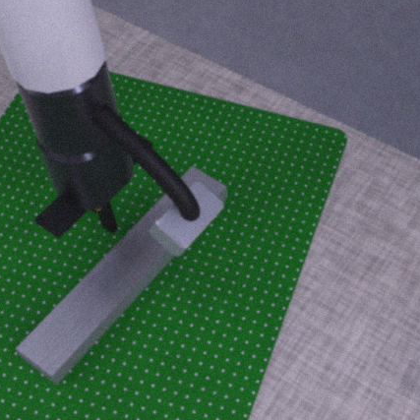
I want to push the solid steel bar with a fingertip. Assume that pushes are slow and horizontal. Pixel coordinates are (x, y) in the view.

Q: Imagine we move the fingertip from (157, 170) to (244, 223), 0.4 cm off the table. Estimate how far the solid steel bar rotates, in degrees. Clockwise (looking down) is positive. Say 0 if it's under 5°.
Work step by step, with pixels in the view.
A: In the view, it goes mostly right.
The center of mass is at (129, 267).
The push's line passes above the center of mass.
Pushing right, above the center of mass, turns it clockwise.
Answer: 30
